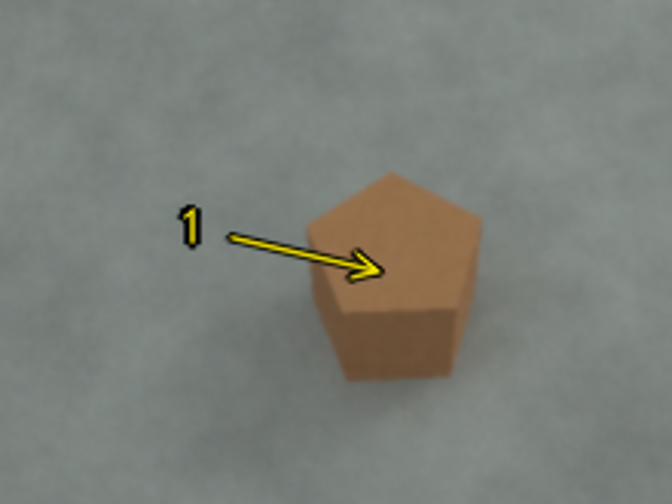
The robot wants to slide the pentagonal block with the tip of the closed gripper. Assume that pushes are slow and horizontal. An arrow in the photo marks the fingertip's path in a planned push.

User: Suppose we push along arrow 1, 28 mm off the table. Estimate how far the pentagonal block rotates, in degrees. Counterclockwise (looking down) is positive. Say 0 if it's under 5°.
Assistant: 0
